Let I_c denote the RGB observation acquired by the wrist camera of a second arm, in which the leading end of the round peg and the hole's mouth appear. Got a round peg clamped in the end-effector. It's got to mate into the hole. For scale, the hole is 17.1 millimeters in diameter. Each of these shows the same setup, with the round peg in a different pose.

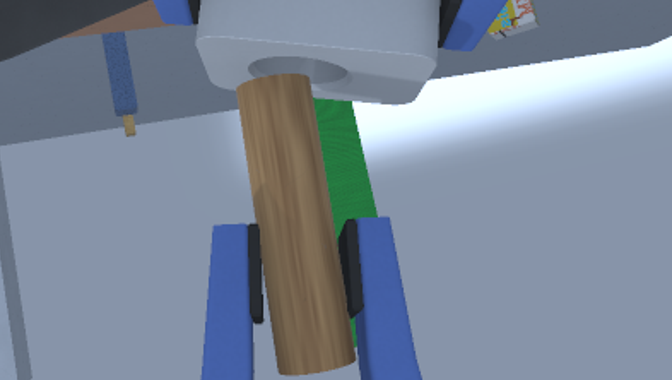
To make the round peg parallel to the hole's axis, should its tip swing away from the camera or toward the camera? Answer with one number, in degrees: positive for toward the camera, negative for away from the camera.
-3
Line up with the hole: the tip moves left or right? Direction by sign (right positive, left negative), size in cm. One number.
0.48

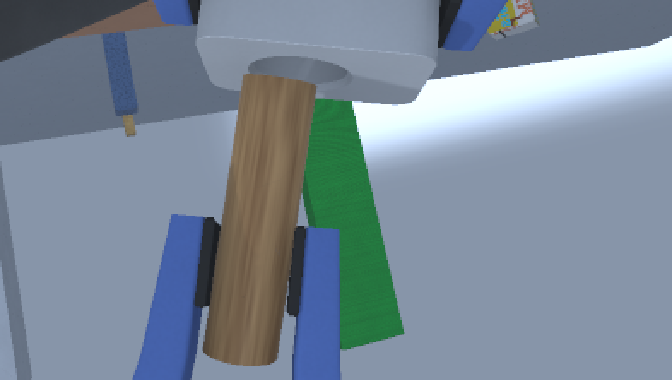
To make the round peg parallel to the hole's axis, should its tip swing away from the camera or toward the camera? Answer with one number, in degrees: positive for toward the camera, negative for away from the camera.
-12
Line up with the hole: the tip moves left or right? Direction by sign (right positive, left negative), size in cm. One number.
0.35

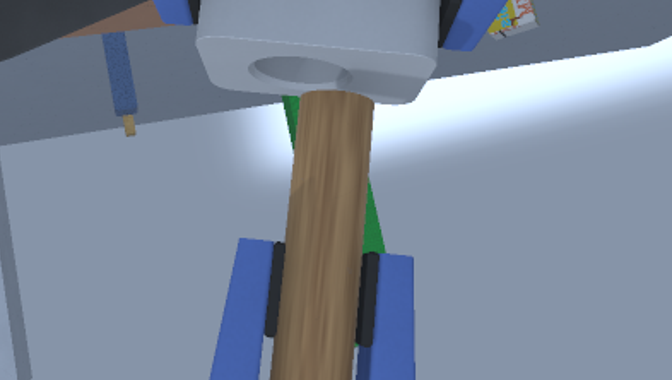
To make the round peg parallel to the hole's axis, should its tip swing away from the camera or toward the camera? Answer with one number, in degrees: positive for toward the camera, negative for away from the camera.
0
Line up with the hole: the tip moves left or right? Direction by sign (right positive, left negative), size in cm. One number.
-0.71

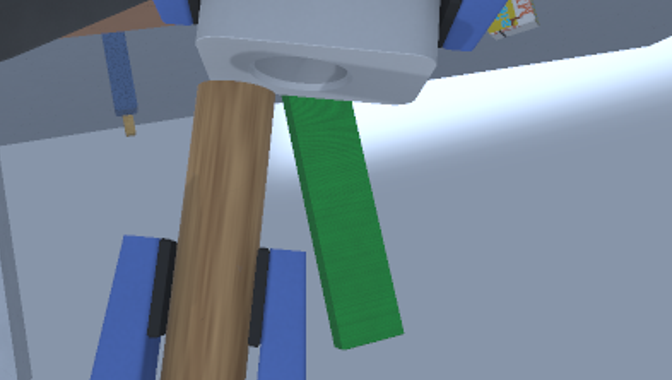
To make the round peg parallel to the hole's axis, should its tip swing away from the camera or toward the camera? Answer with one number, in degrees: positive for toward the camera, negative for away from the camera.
-2
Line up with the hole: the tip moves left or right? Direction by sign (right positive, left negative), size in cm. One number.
1.09
